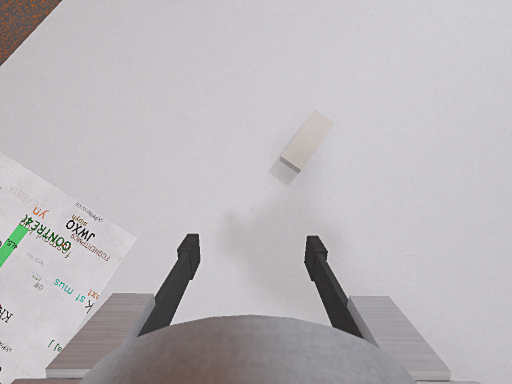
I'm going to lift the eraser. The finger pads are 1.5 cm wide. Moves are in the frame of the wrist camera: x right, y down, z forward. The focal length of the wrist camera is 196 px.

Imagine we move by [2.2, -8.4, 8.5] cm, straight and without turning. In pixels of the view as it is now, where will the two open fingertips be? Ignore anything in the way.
[246, 140] and [305, 141]

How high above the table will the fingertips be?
0.0 cm

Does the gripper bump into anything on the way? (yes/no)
yes

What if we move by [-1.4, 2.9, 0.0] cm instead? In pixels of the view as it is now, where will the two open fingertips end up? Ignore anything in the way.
[176, 298] and [281, 299]

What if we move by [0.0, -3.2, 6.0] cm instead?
[219, 191] and [288, 192]

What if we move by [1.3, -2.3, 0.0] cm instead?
[222, 207] and [327, 208]

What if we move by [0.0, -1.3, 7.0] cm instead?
[221, 212] and [286, 213]

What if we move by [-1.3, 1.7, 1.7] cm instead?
[188, 265] and [279, 267]

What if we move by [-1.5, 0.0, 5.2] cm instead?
[199, 230] and [271, 231]

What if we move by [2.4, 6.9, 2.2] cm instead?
[245, 339] and [332, 340]
